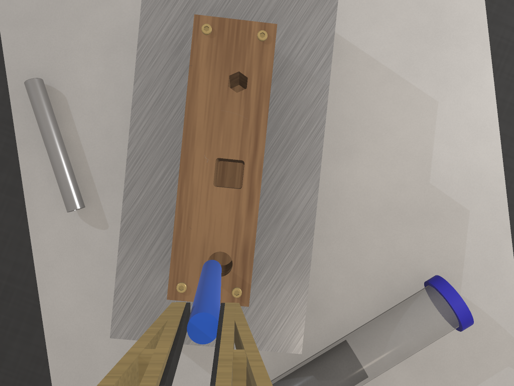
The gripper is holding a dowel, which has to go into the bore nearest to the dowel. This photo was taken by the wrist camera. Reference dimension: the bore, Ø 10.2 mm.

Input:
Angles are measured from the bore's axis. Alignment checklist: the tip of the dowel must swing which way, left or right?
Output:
right
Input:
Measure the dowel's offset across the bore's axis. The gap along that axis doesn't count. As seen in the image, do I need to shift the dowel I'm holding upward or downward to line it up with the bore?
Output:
upward
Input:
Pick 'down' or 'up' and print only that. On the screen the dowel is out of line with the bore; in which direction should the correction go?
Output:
up
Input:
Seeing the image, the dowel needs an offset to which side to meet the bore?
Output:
The right
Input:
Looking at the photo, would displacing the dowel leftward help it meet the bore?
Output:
No
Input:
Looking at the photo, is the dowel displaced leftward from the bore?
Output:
Yes
